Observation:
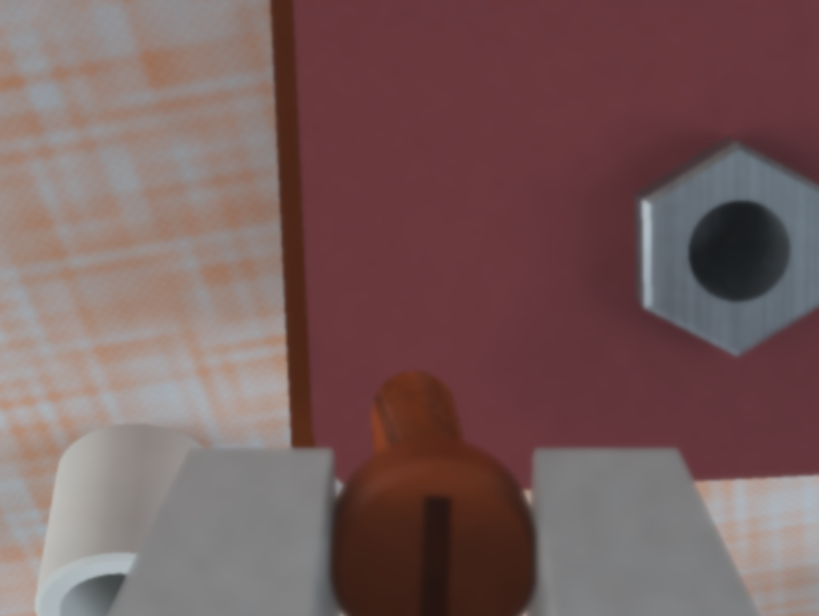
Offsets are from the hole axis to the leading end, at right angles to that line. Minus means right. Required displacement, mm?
-20 mm
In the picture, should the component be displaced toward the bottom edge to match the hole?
No
